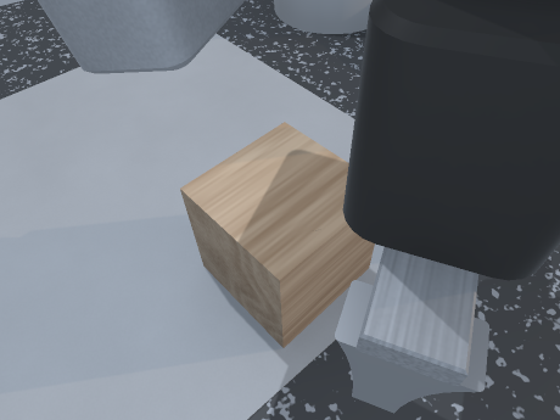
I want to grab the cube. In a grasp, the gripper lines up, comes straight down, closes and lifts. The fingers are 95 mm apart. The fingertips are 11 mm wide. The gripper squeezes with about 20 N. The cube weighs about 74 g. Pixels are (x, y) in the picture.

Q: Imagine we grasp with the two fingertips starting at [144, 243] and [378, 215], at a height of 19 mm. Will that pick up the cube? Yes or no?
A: Yes
